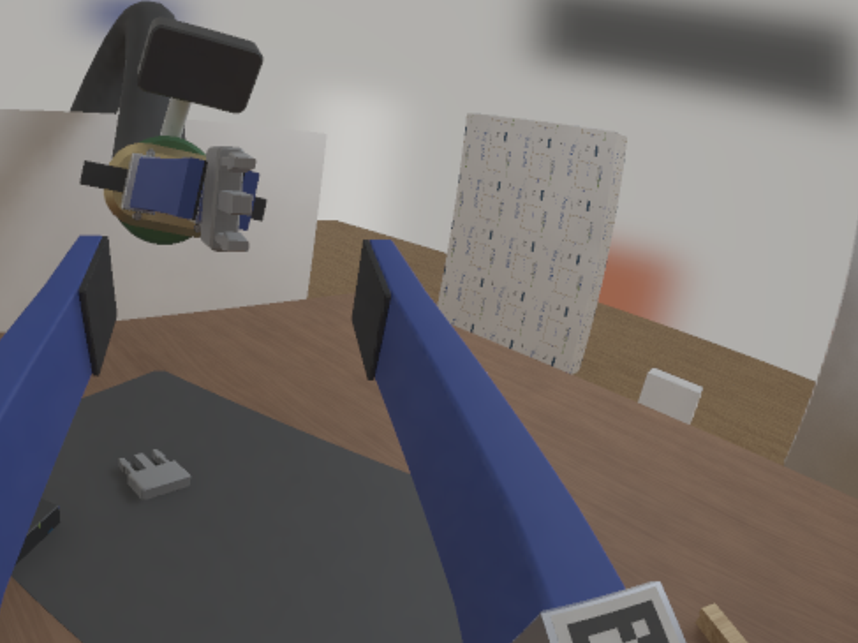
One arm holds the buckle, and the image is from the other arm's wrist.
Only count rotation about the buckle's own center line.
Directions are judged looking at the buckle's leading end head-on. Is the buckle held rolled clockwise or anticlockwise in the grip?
anticlockwise
